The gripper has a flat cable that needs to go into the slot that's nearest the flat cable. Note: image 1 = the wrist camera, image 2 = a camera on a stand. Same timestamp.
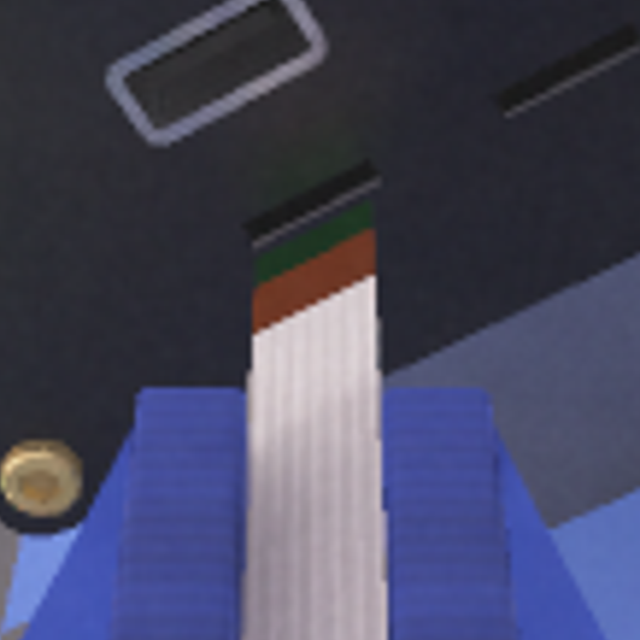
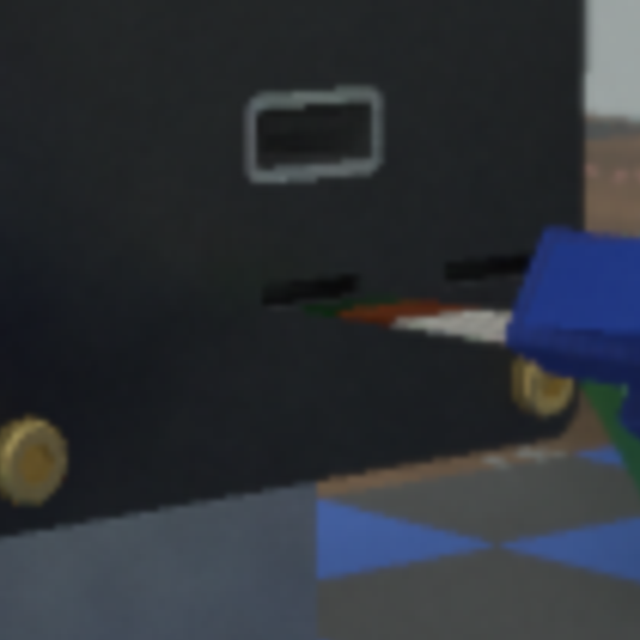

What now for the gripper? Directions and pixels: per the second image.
It's lined up and straight, so guide it straight in.
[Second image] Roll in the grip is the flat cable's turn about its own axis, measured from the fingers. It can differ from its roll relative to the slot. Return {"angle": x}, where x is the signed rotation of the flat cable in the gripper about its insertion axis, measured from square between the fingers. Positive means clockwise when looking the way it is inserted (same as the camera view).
{"angle": -30}
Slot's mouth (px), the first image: (310, 204)
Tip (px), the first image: (313, 232)
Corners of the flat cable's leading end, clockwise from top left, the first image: (255, 258), (369, 200), (372, 205), (259, 263)
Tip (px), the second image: (342, 303)
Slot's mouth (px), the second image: (313, 292)
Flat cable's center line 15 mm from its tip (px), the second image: (486, 325)
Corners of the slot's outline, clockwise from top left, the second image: (266, 288), (359, 276), (359, 295), (266, 307)
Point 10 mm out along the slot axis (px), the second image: (405, 307)
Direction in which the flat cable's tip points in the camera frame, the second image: [-0.64, -0.07, 0.77]
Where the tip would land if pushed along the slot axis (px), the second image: (313, 298)
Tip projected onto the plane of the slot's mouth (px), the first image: (313, 209)
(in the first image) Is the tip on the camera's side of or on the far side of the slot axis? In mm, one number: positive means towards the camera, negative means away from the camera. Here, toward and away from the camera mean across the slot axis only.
-0.4
